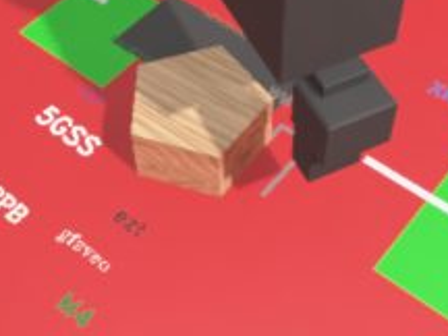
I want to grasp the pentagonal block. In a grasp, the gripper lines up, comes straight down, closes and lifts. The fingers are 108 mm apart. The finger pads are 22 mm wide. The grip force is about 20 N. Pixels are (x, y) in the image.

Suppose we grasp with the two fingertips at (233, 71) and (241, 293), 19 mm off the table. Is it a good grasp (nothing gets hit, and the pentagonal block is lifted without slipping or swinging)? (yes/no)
no
